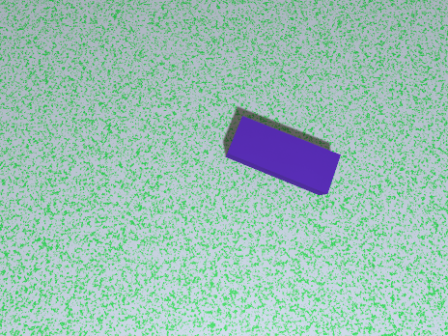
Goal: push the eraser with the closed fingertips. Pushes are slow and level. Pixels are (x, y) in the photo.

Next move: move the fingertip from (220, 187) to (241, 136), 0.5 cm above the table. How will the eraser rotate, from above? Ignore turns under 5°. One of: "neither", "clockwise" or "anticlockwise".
clockwise
